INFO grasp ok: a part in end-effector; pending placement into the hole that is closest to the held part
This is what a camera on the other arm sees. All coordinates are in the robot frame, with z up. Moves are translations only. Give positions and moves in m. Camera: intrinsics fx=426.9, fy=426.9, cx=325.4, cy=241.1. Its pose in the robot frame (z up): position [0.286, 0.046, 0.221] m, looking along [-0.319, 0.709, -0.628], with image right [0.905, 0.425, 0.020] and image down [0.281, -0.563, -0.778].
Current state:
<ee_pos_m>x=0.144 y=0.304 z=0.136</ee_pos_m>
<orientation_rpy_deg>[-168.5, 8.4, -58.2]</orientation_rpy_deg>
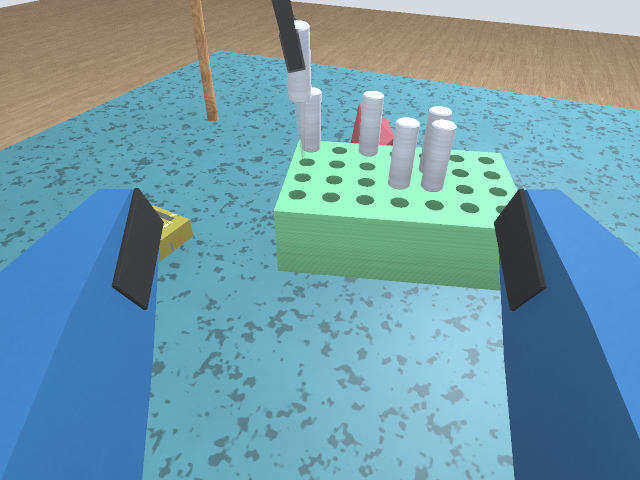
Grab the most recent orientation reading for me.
[-168.5, 8.4, -58.2]
